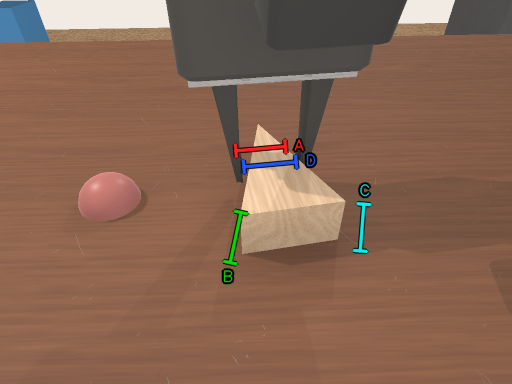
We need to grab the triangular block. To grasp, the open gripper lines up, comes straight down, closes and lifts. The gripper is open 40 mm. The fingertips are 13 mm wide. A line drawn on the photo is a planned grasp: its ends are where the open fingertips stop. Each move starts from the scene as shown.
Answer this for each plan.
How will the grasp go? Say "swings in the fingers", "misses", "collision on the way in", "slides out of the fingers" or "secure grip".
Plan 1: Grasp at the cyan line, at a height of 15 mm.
misses
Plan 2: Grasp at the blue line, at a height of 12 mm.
secure grip
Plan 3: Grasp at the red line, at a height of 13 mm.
secure grip
